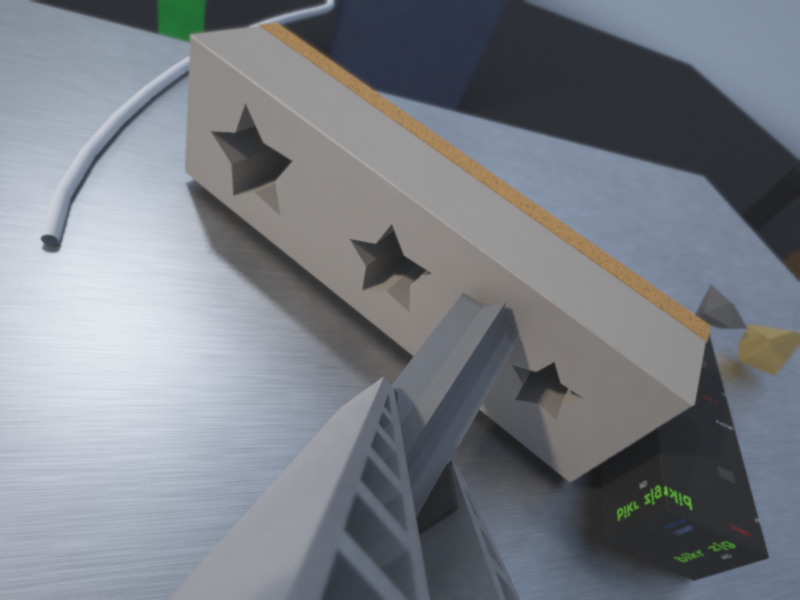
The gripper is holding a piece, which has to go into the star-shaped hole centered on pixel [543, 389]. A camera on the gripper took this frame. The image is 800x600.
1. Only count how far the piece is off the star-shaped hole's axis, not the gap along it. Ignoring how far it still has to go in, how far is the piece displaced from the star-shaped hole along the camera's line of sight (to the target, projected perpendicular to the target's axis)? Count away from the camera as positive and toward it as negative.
-14.1 mm

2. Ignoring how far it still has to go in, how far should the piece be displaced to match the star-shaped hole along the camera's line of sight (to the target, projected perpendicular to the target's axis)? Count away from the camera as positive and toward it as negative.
+14.1 mm

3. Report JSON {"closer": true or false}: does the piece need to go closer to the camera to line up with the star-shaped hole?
{"closer": false}

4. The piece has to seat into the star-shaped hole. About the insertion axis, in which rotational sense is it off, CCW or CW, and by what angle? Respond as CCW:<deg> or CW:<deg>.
CW:24

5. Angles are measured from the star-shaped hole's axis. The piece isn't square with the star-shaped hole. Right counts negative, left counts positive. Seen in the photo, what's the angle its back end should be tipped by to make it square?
3°

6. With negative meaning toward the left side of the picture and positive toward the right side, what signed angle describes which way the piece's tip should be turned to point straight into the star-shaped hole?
+3°

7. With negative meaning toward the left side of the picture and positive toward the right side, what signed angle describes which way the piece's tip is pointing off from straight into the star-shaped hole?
-3°

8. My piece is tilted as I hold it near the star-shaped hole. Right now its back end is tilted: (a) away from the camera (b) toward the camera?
a

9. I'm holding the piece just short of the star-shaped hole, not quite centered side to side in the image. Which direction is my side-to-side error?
Leftward.
